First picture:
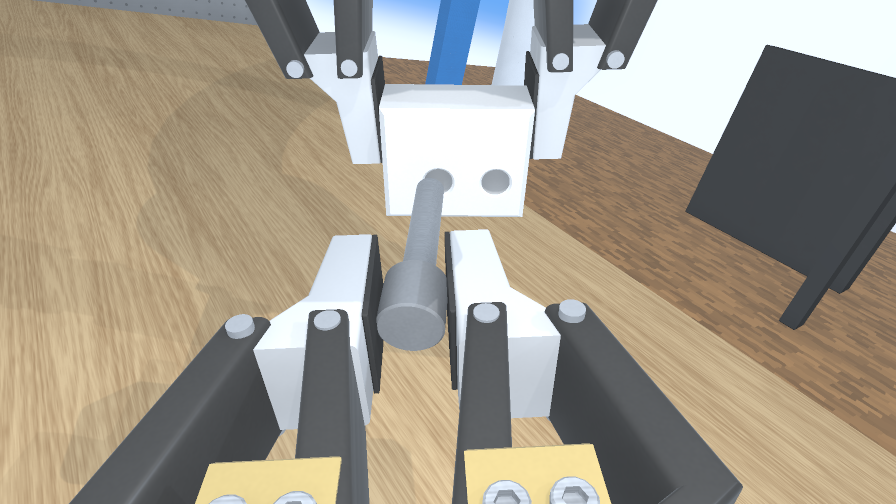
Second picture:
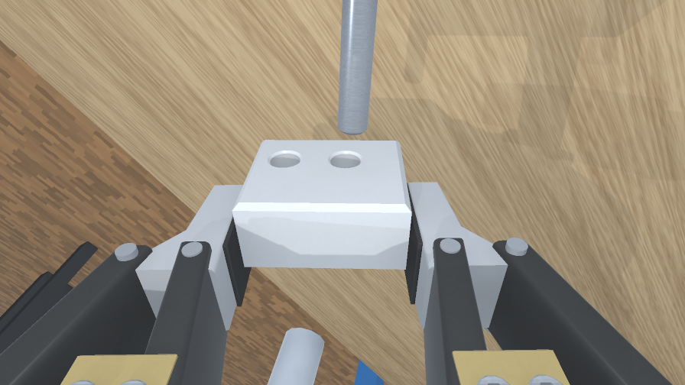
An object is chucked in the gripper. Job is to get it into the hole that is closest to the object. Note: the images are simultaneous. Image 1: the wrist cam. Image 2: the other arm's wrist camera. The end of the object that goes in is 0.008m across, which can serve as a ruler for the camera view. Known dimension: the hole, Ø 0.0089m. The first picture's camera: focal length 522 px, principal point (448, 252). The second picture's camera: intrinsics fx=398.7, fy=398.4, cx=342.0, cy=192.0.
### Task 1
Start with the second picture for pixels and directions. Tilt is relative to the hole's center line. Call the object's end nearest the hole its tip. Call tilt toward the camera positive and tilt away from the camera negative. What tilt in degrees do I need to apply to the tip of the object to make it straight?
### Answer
-2°
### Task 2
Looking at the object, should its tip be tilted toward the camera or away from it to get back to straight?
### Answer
away
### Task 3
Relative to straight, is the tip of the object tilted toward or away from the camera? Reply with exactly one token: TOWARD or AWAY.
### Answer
TOWARD
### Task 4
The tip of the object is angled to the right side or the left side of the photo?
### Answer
It is angled to the left side.
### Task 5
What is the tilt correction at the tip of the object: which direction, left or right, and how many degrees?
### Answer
Right, 3°
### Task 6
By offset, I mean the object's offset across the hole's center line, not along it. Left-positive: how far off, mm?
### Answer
-2.0 mm
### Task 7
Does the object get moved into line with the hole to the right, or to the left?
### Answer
left
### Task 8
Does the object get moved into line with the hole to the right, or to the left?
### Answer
left
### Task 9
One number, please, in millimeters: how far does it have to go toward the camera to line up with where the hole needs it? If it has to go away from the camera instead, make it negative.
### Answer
-5.0 mm
